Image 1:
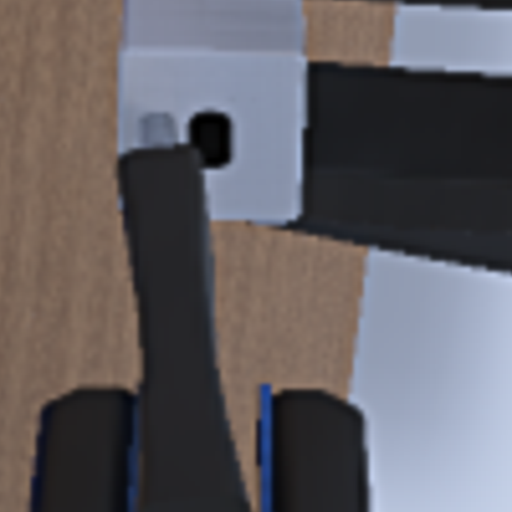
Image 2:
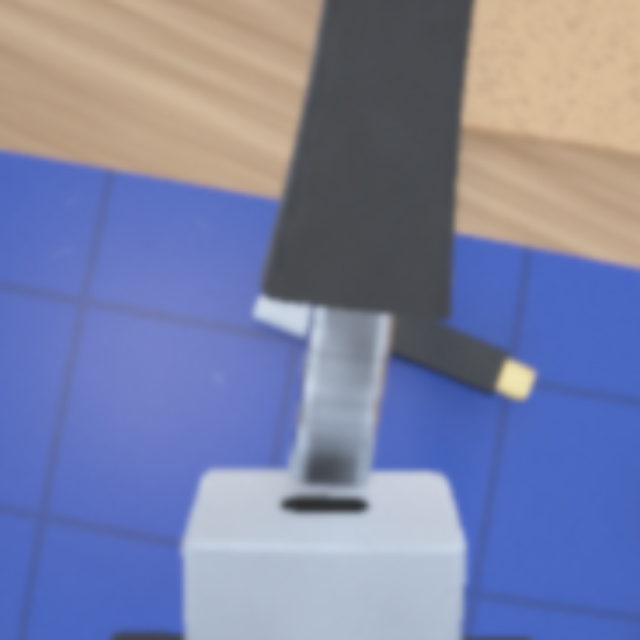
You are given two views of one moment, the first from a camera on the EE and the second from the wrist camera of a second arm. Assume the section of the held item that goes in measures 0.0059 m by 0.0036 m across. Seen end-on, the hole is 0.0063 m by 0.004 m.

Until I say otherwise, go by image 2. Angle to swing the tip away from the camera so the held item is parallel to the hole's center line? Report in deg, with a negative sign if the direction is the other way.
-4

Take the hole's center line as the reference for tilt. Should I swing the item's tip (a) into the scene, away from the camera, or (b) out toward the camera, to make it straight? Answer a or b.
b

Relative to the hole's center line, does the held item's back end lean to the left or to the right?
right

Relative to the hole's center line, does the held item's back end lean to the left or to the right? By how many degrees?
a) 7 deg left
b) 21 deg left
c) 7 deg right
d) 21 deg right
c

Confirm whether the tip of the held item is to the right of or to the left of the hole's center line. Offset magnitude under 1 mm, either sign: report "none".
none

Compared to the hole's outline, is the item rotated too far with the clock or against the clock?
against

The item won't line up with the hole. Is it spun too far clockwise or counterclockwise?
It's spun 7° too far counterclockwise.

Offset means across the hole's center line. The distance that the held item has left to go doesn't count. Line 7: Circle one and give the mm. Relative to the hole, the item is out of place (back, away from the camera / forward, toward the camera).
Back, away from the camera, 4.5 mm

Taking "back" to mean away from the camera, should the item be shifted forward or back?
forward

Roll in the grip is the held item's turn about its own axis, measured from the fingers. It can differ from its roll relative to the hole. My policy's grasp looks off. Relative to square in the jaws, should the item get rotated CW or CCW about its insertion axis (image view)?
CW

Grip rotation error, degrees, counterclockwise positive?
+7°

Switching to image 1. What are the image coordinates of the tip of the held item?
(158, 141)

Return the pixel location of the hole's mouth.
(210, 140)

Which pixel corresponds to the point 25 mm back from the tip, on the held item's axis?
(173, 291)

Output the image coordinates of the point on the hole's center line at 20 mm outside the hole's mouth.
(207, 282)

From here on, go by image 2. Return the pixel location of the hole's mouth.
(324, 504)

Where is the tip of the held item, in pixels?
(327, 477)

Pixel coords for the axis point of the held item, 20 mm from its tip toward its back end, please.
(367, 207)

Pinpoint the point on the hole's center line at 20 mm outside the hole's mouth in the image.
(329, 216)

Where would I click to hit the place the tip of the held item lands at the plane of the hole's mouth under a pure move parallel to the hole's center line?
(327, 484)

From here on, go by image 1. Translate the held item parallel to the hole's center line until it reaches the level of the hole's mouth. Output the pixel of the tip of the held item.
(158, 137)

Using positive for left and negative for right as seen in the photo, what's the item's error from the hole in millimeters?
+4.5 mm

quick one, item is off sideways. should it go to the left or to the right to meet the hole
to the right
